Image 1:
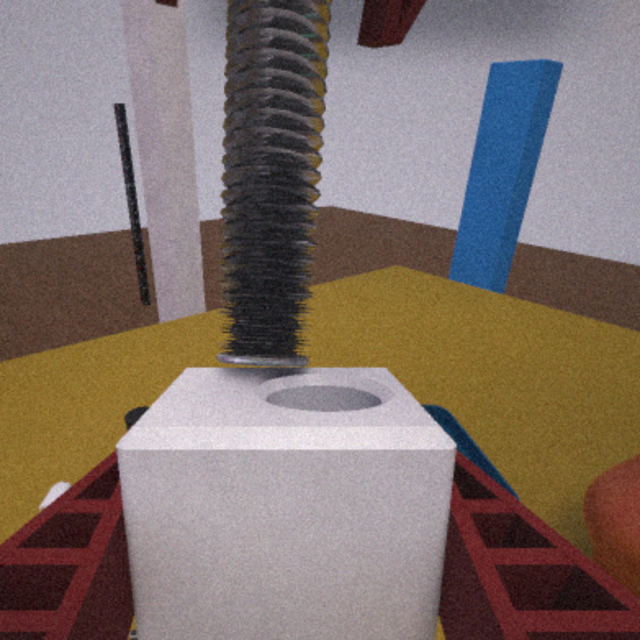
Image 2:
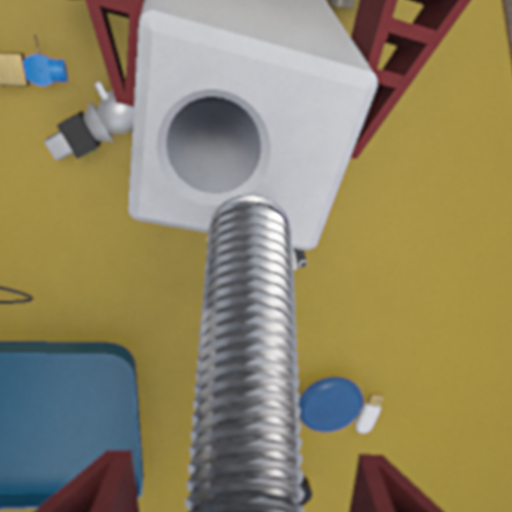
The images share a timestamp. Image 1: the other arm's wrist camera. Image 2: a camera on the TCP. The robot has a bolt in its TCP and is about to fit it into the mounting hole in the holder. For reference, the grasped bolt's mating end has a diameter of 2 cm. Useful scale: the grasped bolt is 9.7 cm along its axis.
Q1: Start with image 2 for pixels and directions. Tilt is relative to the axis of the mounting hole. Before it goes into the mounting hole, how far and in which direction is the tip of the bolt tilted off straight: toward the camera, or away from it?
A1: 8° toward the camera

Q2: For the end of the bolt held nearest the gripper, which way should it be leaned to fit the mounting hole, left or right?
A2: right

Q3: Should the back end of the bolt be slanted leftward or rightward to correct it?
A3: It should be slanted rightward.

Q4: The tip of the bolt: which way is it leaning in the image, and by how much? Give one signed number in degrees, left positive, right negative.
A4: -6°

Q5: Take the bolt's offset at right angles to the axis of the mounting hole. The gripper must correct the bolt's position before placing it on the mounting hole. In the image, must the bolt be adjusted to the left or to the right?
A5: To the left

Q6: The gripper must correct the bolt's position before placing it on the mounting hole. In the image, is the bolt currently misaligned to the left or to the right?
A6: To the right

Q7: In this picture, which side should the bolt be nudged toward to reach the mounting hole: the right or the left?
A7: It should be nudged toward the left.

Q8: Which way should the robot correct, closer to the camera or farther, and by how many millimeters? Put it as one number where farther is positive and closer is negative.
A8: -17.8 mm

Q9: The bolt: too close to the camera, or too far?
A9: Too far

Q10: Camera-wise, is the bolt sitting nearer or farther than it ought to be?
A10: farther
